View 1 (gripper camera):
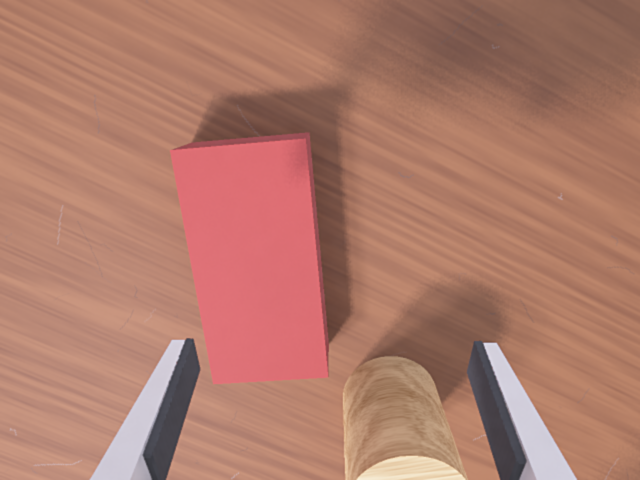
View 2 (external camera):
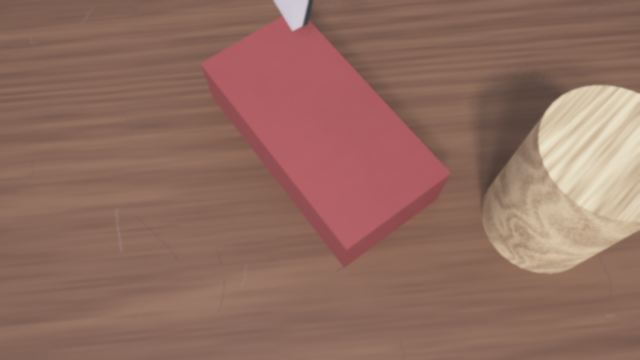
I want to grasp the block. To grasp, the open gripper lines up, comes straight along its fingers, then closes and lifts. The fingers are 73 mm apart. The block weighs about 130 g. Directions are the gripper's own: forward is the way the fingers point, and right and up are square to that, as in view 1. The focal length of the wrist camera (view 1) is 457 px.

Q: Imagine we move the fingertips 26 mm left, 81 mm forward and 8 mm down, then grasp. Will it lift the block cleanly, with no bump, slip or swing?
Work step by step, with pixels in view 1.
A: Open fingertips: (188, 225) and (358, 225)
Their height above the table: 11 mm
Way in: clear.
The fingers overlap it by 19 mm from their tips.
Width at the pads: 51 mm
Once gripped, the pads press on it head-on.
Weight: about 130 g
Center of mass: (260, 260)
The pads can hold that.
Answer: Yes.
